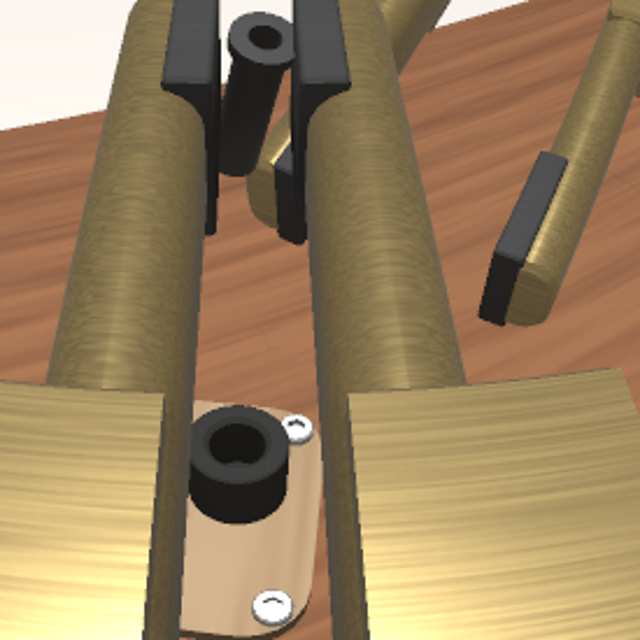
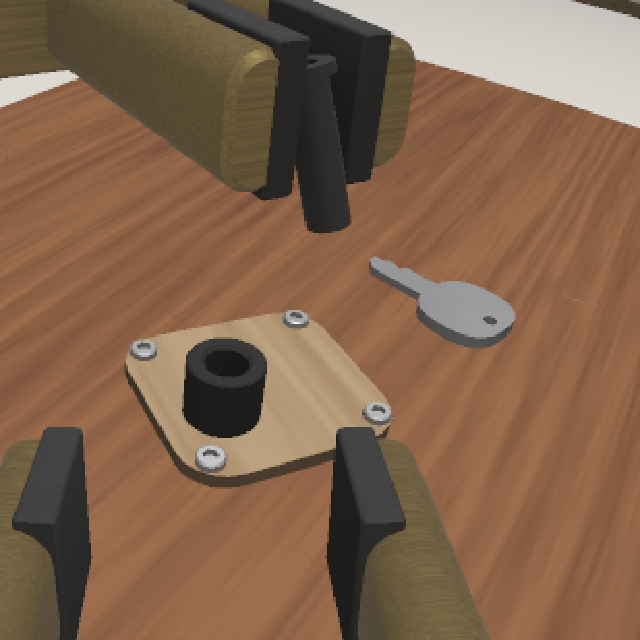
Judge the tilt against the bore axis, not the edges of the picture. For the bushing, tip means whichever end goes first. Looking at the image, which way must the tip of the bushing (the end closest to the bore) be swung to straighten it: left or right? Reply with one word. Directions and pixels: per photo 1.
right
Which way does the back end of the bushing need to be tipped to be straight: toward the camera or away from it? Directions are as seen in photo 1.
The back end needs to be tipped away from the camera.
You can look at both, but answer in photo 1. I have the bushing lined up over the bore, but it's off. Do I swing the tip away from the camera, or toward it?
Toward the camera.
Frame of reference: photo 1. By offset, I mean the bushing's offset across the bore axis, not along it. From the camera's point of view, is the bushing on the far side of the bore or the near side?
The far side
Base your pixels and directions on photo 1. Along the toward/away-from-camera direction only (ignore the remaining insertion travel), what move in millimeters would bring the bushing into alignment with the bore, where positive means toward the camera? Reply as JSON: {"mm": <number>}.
{"mm": 23}
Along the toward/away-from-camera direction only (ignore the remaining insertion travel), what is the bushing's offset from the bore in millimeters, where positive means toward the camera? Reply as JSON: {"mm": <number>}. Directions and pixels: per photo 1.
{"mm": -23}
